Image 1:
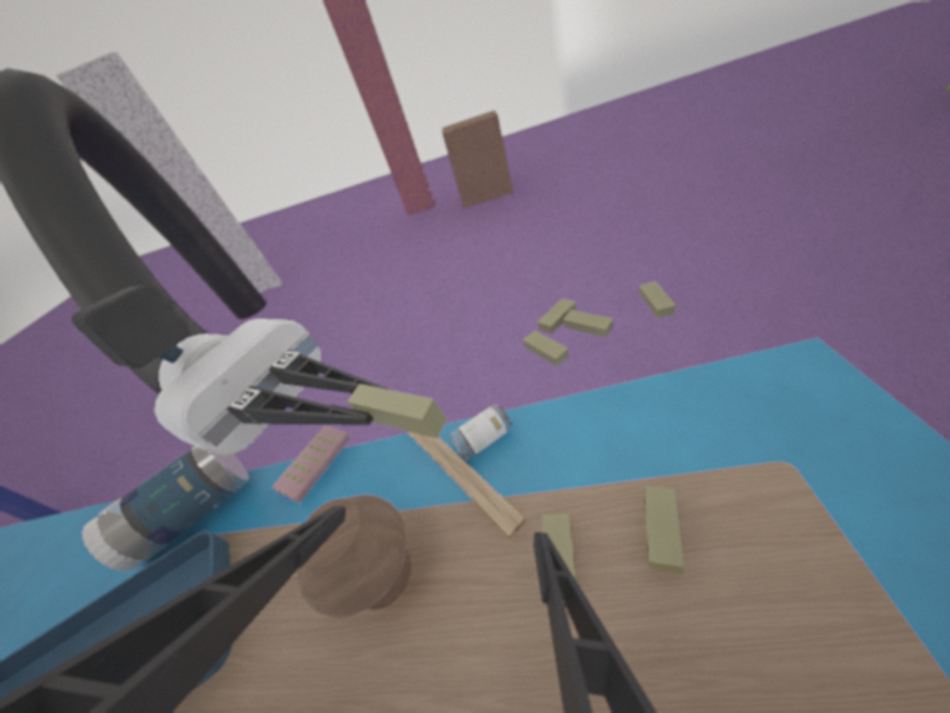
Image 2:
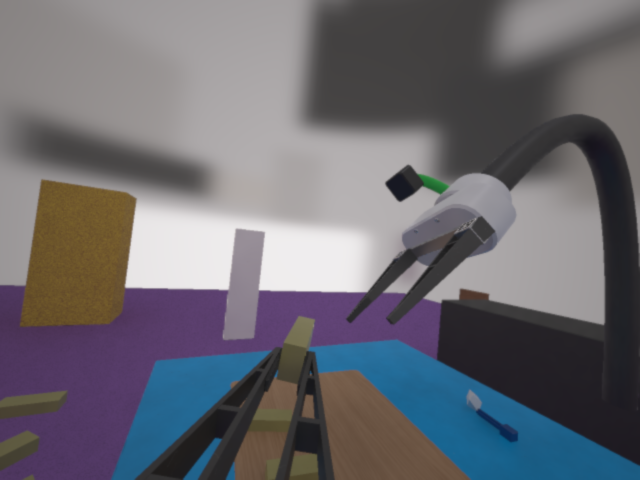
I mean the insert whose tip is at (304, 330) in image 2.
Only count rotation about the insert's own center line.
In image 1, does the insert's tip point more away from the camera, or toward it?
Toward
